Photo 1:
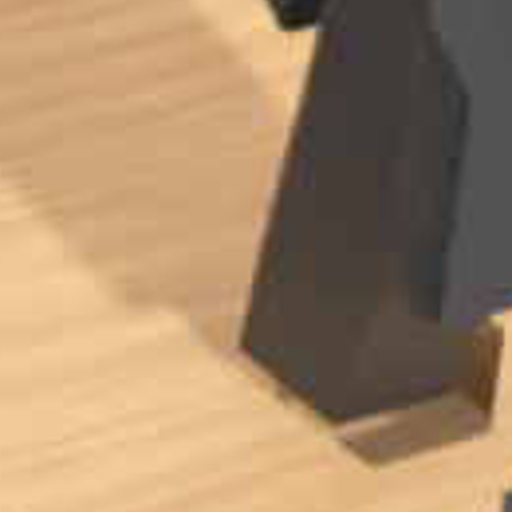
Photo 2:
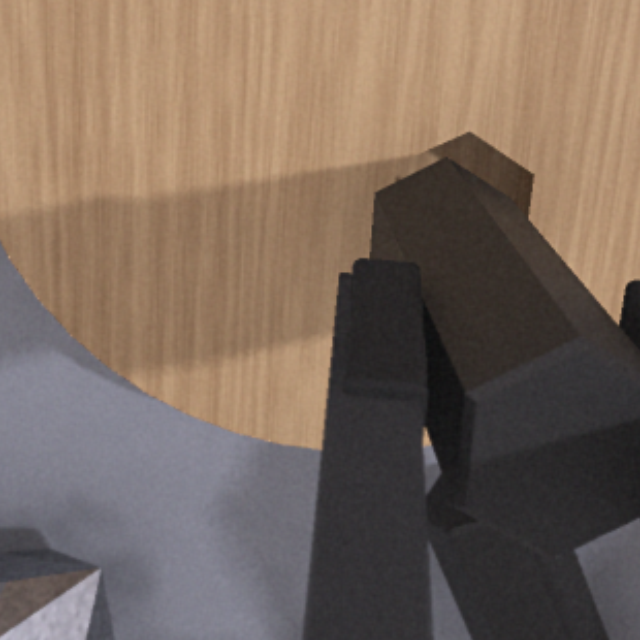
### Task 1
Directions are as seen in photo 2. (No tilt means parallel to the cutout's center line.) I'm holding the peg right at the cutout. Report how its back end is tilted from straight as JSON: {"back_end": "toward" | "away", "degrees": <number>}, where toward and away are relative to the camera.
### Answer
{"back_end": "toward", "degrees": 2}
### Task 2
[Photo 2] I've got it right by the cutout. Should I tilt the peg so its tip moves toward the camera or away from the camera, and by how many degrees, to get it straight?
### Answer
Tip toward the camera, 2°
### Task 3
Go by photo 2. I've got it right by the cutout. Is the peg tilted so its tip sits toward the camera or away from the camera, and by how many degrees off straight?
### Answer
Tip away from the camera, 2°
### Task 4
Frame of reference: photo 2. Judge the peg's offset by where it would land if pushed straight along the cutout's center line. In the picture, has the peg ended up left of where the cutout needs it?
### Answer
Yes
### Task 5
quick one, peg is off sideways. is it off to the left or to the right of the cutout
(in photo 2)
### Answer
to the left
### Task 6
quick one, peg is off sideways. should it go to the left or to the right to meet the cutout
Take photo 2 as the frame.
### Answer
to the right
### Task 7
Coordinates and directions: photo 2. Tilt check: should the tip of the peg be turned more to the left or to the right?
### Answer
right
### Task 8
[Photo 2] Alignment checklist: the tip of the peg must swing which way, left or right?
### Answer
right
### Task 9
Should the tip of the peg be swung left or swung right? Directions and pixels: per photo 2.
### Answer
It should be swung right.
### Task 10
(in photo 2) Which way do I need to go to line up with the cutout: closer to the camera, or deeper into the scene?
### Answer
Closer to the camera.
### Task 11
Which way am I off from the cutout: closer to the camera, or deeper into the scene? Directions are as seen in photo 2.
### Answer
Deeper into the scene.
